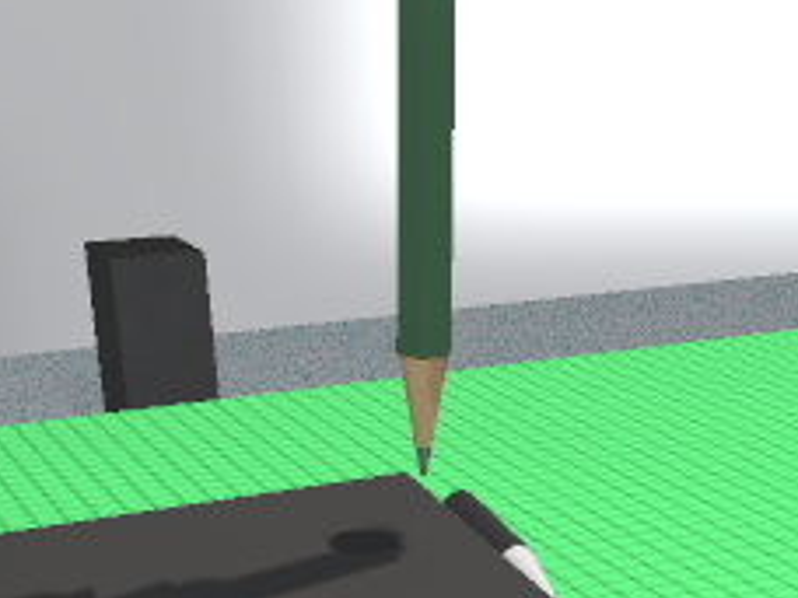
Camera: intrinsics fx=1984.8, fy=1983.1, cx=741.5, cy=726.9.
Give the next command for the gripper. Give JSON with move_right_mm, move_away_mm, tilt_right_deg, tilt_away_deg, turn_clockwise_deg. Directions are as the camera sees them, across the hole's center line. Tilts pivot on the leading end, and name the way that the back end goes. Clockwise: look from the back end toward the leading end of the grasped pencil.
{"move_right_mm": -8.0, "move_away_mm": 0.5, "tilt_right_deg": -2, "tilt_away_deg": -3, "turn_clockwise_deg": 0}
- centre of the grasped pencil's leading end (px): (423, 475)
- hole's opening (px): (363, 537)
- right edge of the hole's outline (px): (399, 537)
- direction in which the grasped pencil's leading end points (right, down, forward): [-0.08, 0.90, 0.43]
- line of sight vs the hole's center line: 67°
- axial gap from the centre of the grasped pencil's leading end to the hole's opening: 9.0 mm
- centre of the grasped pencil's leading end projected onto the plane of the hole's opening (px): (424, 538)
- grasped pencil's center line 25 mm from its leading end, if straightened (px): (419, 290)
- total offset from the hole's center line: 8.0 mm
